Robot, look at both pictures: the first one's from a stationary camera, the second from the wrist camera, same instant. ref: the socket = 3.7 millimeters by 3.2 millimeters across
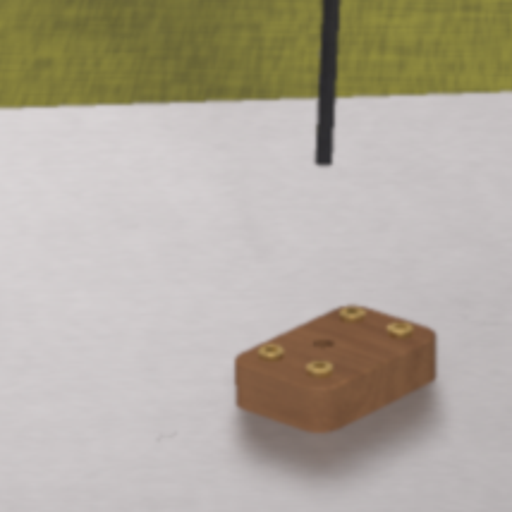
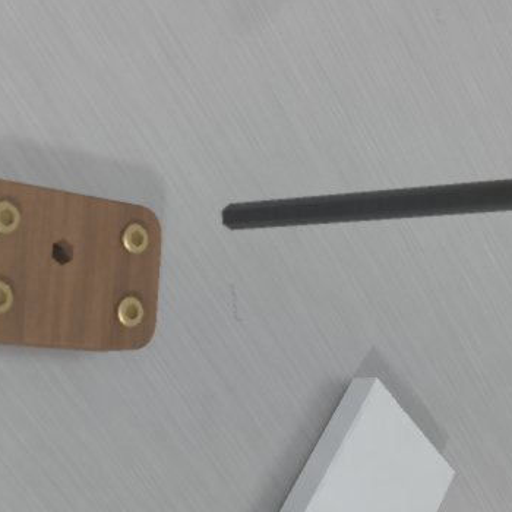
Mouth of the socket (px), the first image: [324, 343]
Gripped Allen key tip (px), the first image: [323, 163]
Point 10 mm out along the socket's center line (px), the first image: [323, 286]
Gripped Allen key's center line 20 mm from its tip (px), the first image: [329, 46]
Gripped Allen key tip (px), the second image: [229, 216]
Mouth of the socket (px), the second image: [62, 252]
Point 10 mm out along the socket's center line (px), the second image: [108, 245]
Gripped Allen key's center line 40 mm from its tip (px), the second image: [497, 195]
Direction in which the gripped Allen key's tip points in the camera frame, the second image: [-0.81, 0.07, 0.58]
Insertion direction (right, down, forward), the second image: [-0.79, 0.11, 0.60]
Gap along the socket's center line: 30 mm
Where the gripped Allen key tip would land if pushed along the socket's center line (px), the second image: [82, 238]
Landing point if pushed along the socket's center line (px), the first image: [324, 334]
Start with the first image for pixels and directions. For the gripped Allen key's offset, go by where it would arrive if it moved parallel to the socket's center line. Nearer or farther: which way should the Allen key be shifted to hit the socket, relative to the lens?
Nearer
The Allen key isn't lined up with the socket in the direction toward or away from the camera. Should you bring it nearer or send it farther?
Nearer
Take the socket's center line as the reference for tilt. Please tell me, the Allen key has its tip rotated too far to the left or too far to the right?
Too far to the left.
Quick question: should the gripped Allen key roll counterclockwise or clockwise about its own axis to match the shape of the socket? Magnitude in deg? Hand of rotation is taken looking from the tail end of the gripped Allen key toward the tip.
Clockwise, 11.9 degrees
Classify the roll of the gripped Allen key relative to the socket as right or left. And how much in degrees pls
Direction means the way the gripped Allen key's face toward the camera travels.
Right, 11.9 degrees
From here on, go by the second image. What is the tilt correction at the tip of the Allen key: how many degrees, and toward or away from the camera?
1.6° away from the camera
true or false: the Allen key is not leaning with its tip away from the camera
true
